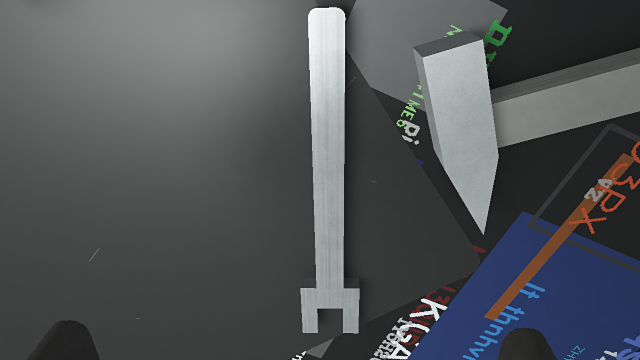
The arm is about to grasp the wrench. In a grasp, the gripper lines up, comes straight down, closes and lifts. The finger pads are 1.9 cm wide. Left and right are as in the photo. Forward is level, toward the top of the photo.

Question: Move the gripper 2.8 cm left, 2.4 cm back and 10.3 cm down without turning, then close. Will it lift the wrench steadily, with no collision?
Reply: Yes
